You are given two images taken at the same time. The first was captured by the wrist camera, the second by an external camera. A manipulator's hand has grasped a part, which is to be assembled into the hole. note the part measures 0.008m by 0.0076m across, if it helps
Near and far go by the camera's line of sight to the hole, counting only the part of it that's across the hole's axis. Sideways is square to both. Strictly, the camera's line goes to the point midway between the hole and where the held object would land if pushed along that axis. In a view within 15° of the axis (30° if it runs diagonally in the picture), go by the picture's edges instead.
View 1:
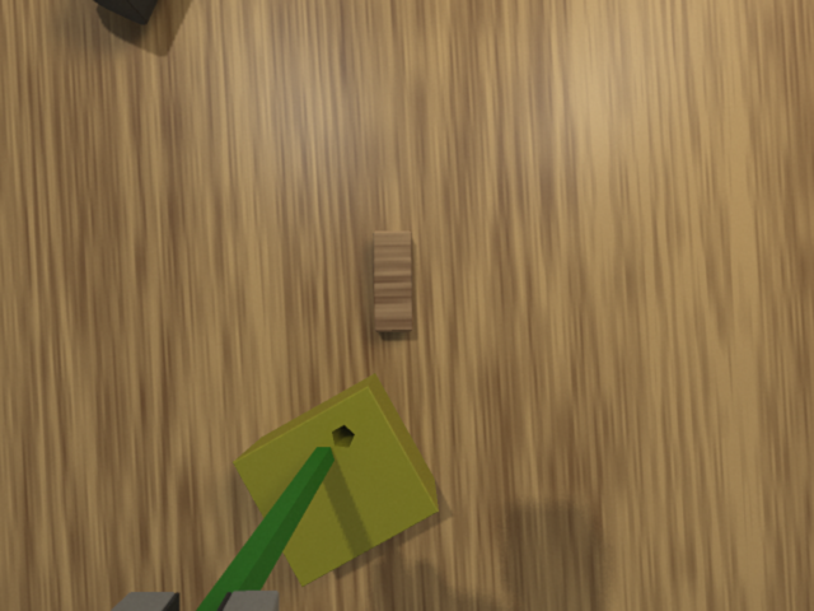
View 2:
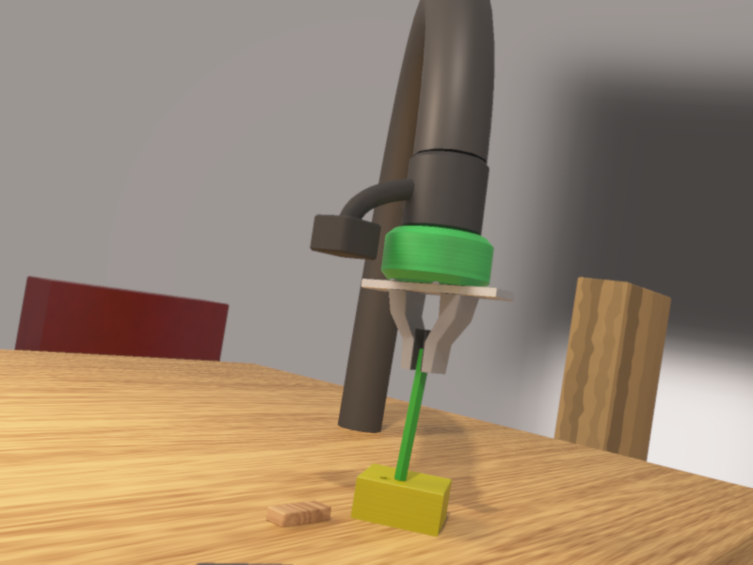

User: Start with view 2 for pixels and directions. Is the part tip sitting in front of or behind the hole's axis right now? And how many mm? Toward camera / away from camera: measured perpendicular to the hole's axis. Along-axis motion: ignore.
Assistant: 1 mm behind
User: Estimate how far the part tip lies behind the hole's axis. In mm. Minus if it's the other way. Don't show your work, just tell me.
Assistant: 1
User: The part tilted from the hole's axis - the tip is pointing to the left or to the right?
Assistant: Left
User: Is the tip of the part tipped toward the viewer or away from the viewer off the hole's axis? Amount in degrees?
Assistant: 0 deg
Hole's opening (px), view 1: (342, 436)
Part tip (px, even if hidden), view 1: (324, 455)
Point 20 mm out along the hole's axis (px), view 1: (330, 459)
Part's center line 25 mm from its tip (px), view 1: (300, 491)
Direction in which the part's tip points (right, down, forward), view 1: [0.05, -0.02, 1.00]
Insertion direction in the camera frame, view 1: [0.02, 0.00, 1.00]
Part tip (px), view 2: (399, 480)
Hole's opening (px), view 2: (385, 478)
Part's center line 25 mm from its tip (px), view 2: (407, 442)
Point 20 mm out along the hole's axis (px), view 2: (390, 447)
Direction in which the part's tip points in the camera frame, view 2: [-0.20, 0.98, -0.02]
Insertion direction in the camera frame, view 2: [-0.16, 0.99, -0.03]
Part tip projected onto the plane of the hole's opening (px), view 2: (399, 480)
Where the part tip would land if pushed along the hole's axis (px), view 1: (324, 455)
